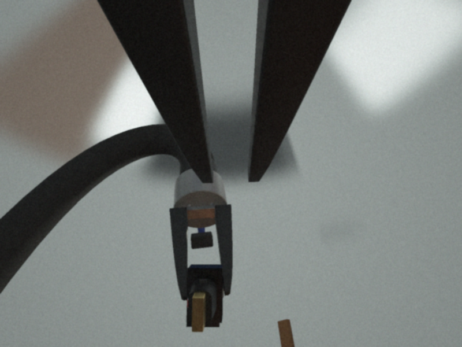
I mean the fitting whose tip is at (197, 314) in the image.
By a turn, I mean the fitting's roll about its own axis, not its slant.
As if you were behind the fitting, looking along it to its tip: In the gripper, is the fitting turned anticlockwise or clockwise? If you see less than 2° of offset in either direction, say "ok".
anticlockwise
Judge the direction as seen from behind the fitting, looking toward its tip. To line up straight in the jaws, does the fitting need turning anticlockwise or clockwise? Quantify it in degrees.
clockwise, 4°
